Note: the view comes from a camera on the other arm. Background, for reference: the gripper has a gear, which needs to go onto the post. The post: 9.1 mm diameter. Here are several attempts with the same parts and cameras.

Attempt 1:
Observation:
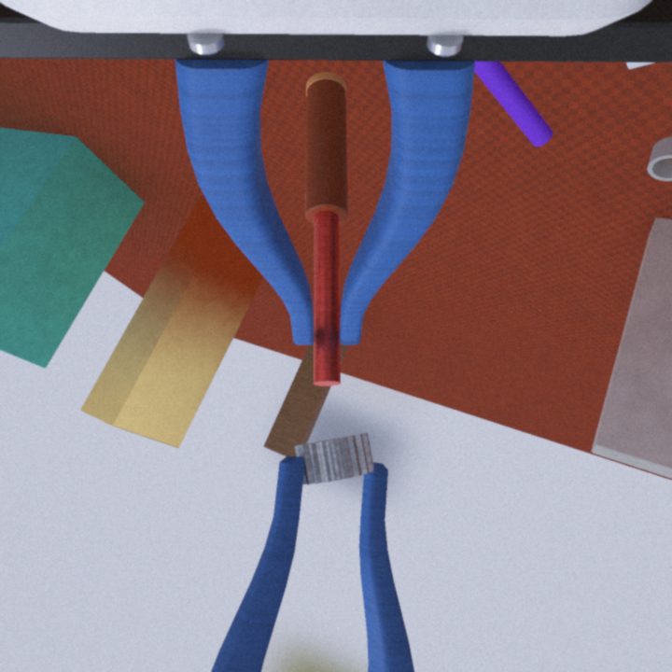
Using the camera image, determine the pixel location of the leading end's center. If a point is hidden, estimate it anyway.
(331, 439)

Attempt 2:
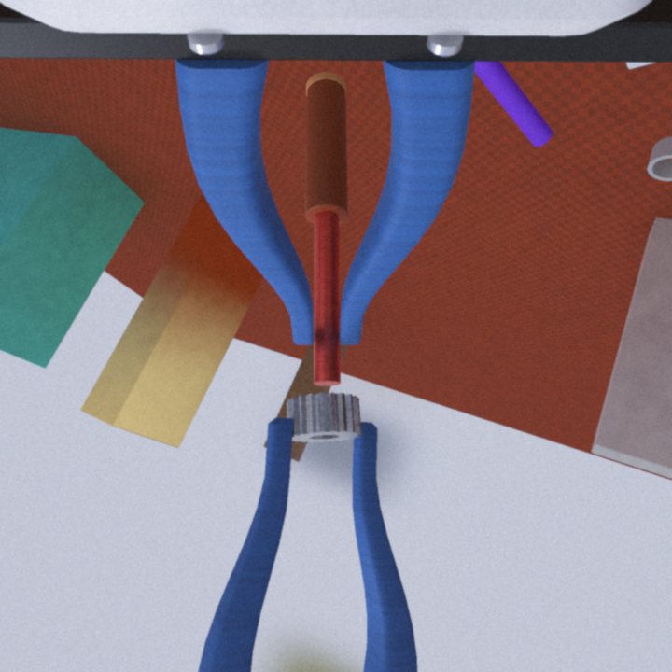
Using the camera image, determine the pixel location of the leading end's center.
(323, 400)

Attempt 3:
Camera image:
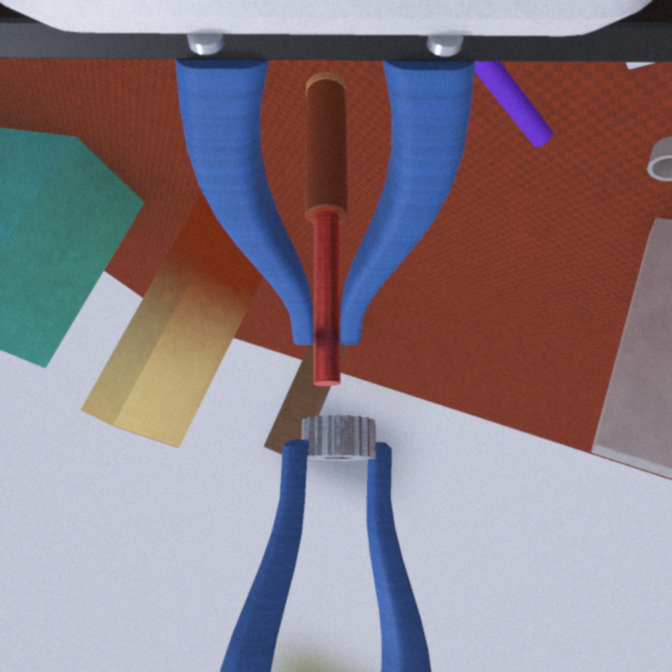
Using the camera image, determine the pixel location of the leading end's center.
(338, 420)

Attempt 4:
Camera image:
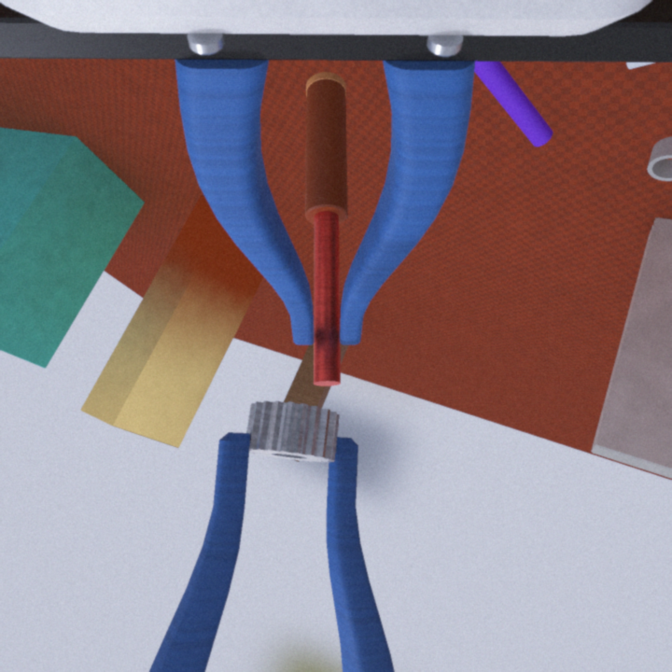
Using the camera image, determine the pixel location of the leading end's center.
(295, 410)
